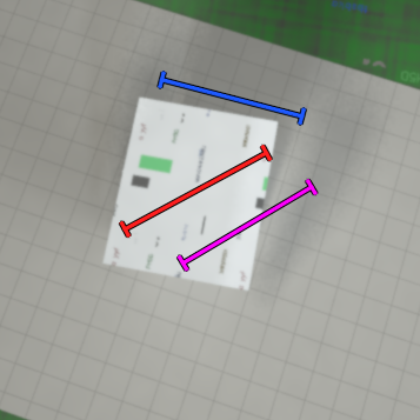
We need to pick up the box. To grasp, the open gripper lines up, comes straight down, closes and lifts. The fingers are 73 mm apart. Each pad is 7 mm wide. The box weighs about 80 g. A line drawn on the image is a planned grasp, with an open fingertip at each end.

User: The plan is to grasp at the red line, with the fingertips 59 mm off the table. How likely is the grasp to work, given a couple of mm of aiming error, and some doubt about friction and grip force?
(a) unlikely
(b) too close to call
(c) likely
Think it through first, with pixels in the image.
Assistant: Open fingertips: (125, 229) and (266, 152)
Way in: a finger hits the box at (273, 135).
Answer: a
